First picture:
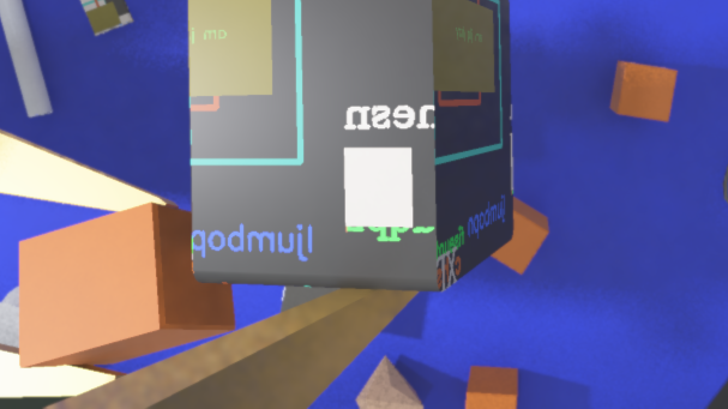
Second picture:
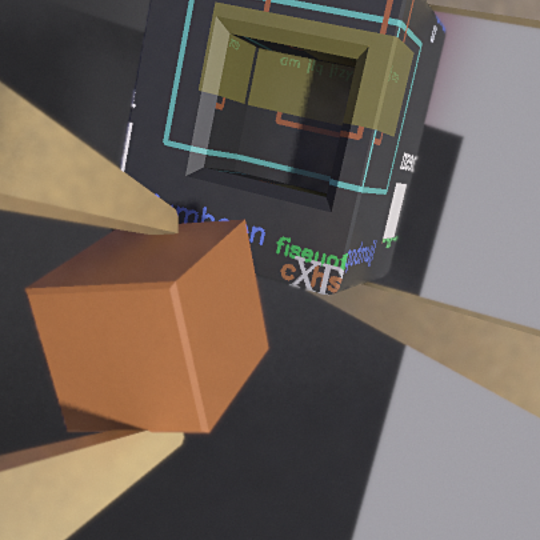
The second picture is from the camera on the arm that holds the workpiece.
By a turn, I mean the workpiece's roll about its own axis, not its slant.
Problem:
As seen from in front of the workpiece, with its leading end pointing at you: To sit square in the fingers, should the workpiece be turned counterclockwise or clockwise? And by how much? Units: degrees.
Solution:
0°

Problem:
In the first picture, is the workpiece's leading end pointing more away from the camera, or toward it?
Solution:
toward
